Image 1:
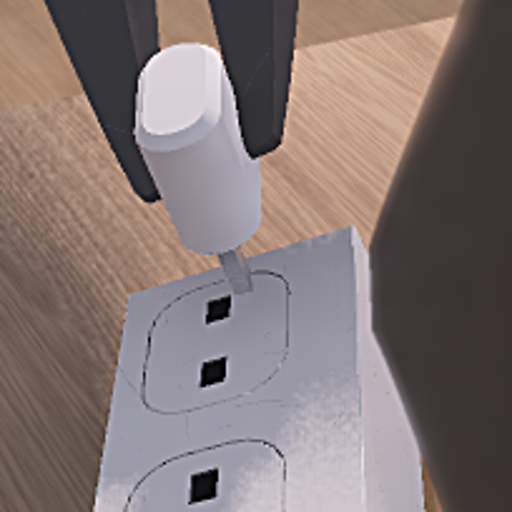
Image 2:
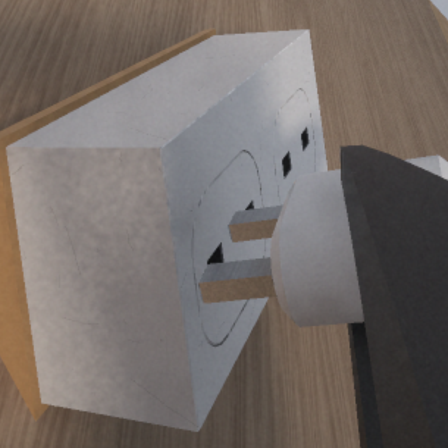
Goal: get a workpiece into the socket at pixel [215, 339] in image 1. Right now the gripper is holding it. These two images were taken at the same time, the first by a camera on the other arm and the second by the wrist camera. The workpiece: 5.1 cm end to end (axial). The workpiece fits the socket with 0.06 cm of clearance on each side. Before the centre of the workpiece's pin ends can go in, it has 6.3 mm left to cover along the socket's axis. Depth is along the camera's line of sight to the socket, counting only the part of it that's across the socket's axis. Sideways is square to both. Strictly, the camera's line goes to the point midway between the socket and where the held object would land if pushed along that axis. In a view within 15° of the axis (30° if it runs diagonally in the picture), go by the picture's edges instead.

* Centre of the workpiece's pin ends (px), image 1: (243, 252)
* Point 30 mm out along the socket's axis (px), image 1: (160, 239)
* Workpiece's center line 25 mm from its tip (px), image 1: (210, 174)
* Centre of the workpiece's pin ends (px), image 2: (219, 253)
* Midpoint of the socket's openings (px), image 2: (233, 239)
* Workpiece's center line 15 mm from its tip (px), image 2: (287, 244)
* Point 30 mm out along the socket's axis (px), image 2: (355, 246)
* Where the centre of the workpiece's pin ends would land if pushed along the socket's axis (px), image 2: (192, 251)
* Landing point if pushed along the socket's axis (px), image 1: (253, 272)
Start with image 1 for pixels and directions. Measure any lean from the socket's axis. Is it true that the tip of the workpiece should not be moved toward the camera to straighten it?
No
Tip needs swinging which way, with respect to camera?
Toward the camera.
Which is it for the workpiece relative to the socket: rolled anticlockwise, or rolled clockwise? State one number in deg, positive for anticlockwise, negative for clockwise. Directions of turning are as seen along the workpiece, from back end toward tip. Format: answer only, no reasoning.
0
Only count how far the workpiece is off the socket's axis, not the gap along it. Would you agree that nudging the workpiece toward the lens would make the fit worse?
No
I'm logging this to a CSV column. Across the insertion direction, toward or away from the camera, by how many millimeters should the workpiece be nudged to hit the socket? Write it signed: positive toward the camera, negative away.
17.1
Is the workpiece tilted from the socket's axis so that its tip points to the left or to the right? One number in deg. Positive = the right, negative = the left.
-4
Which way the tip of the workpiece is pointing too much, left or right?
It points too much to the left.
